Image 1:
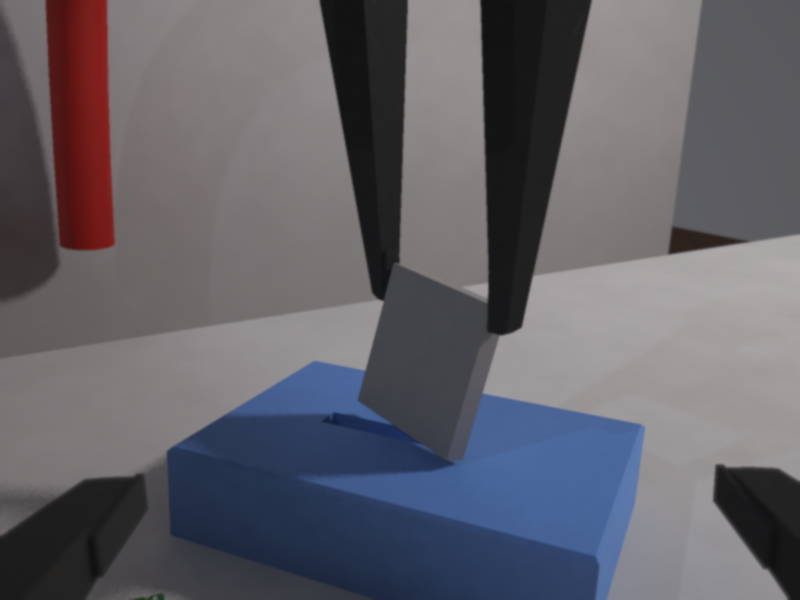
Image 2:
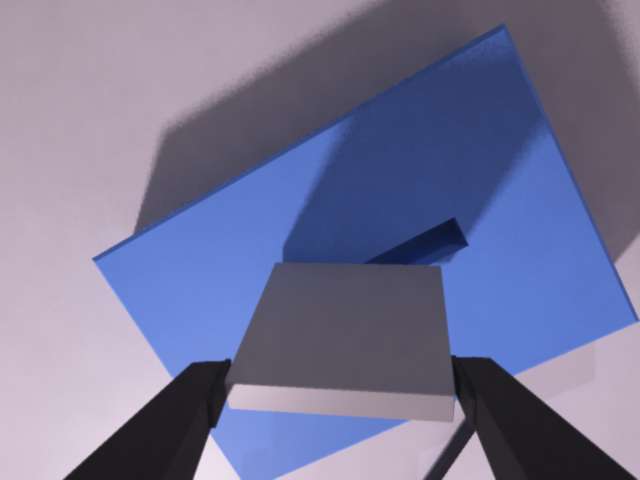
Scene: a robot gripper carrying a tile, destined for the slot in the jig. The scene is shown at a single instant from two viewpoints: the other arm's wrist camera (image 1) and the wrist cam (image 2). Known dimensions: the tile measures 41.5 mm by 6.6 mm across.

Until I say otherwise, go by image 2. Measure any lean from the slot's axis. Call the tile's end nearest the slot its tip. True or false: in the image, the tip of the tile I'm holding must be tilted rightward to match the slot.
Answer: False

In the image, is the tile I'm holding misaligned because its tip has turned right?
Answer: Yes

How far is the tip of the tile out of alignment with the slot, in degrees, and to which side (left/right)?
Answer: 4 degrees, right

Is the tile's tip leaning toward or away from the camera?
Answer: It's leaning toward the camera.

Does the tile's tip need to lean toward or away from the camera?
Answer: It needs to lean away from the camera.

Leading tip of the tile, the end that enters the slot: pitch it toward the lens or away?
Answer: Away

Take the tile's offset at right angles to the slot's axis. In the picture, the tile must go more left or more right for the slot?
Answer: More right

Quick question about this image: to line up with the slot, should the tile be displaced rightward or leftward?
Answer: It should be displaced rightward.

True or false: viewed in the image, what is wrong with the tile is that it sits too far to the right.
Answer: False

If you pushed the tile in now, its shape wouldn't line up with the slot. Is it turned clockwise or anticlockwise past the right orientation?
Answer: It's turned clockwise past it.

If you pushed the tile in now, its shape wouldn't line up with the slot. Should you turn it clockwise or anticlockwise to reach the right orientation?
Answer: Turn it anticlockwise.

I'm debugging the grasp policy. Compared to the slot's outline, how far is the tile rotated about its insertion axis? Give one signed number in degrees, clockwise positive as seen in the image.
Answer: 27°
